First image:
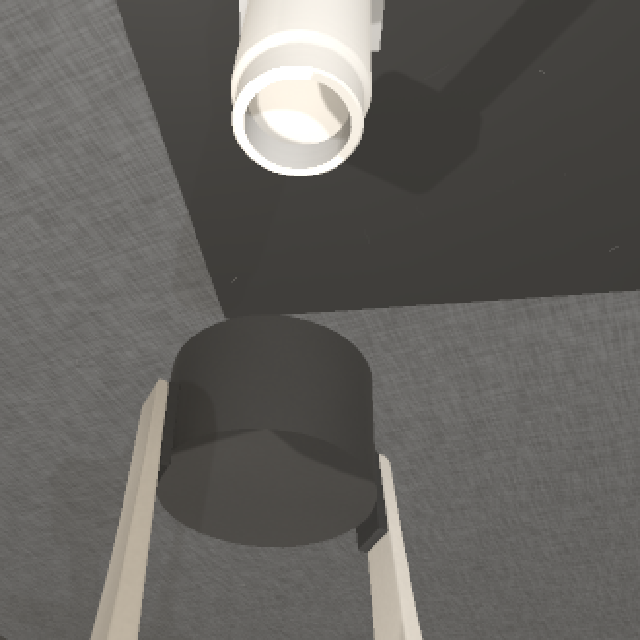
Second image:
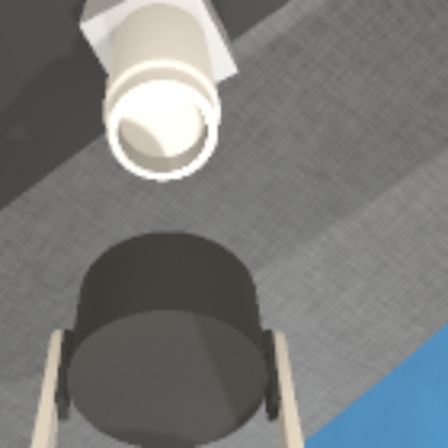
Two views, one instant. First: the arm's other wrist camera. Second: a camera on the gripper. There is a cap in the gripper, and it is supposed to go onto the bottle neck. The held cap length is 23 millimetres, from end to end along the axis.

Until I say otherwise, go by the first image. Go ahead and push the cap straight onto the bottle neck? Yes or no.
Yes. It's lined up and straight, so guide it straight on.
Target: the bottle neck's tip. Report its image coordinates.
(297, 125)
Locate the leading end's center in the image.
(271, 381)
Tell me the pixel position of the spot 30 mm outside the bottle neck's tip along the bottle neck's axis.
(289, 202)
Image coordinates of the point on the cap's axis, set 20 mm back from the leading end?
(265, 476)
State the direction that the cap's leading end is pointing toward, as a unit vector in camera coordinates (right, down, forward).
[0.06, -0.72, 0.70]
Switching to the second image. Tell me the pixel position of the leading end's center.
(168, 304)
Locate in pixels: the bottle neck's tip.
(162, 132)
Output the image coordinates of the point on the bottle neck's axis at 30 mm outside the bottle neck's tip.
(164, 182)
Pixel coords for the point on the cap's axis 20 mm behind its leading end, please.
(167, 374)
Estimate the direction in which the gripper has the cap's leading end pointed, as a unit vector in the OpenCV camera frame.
[0.01, -0.56, 0.83]
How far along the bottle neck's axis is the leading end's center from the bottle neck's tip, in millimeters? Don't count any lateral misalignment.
80.8 mm
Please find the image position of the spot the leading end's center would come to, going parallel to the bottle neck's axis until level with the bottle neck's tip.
(162, 133)
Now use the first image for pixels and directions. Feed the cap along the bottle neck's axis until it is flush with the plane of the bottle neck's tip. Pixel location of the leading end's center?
(297, 125)
